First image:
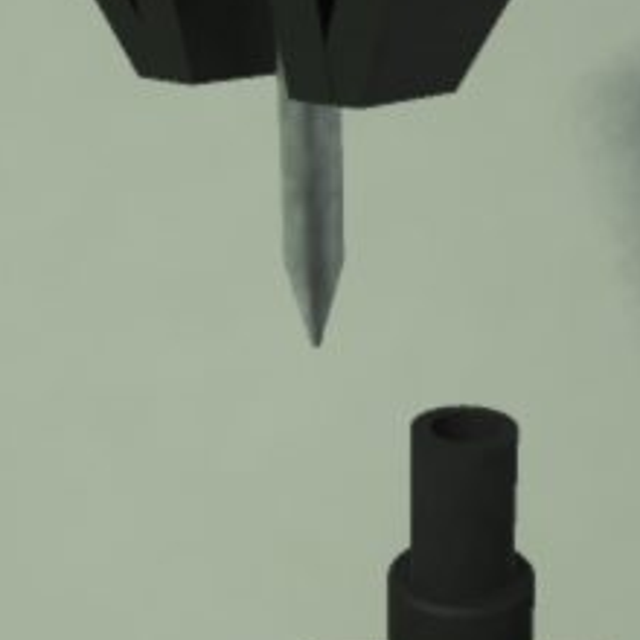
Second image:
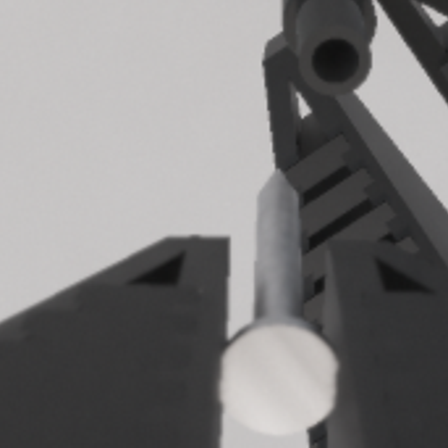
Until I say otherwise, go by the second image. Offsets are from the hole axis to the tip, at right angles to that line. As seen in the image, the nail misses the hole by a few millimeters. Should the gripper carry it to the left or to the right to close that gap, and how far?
To the right, 6.2 mm
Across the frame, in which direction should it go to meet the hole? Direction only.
right
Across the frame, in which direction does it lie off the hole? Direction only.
left
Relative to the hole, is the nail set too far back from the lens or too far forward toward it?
Too far back from the lens, 7.6 mm.
